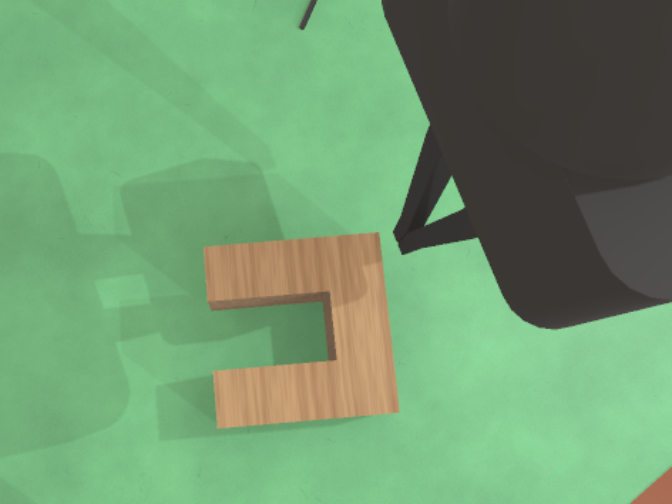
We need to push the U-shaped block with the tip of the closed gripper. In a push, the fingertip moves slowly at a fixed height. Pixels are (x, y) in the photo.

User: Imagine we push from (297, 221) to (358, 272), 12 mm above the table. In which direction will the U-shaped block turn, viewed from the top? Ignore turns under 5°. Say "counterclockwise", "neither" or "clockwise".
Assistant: clockwise
